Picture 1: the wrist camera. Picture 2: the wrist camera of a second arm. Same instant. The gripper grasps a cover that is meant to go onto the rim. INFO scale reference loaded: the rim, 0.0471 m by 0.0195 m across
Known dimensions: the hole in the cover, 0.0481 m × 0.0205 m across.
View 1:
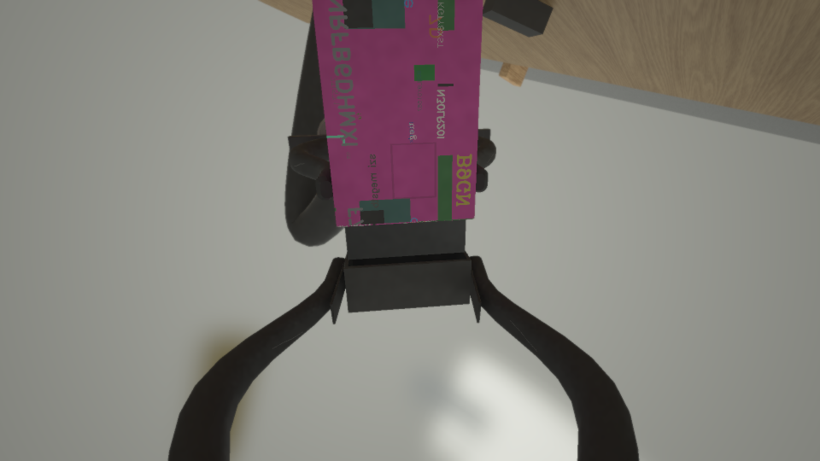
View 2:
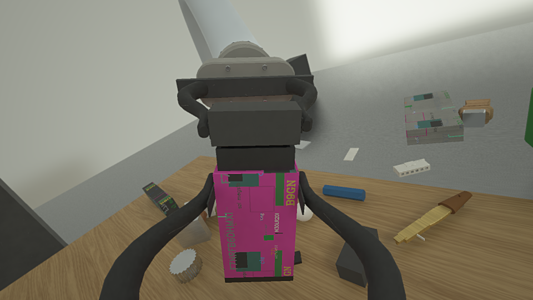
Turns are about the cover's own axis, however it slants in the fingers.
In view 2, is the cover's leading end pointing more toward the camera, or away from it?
away
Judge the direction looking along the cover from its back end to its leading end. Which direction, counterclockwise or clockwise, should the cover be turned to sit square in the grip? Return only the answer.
counterclockwise
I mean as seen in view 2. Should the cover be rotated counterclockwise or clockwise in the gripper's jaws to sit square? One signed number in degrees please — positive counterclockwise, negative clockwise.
6
